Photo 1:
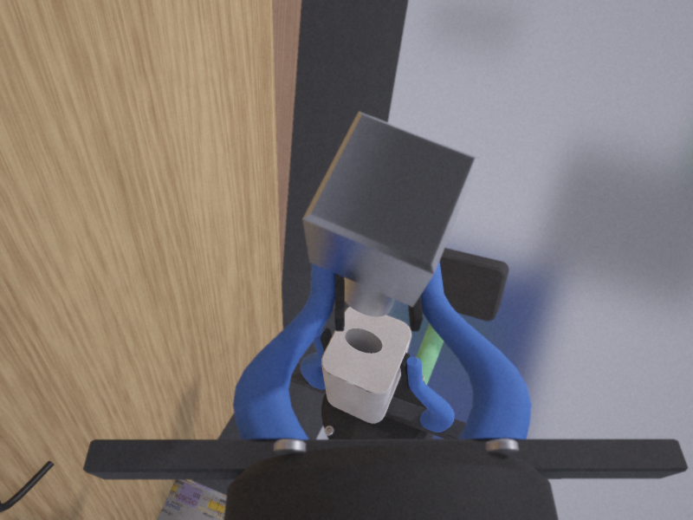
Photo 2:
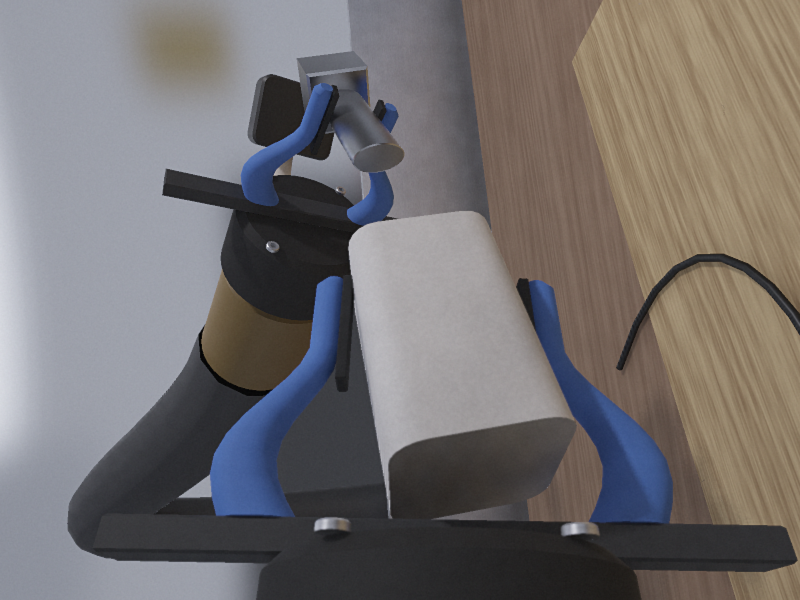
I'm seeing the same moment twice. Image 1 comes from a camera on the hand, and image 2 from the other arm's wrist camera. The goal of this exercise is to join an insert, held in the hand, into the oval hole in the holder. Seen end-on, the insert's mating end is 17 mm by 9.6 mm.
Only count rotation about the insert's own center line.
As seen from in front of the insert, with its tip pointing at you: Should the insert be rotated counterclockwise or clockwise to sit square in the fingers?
Clockwise
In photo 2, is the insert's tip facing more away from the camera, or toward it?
Toward
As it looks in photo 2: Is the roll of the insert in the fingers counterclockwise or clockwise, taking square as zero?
Counterclockwise
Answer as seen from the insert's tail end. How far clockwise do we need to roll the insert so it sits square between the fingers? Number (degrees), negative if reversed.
-24.2
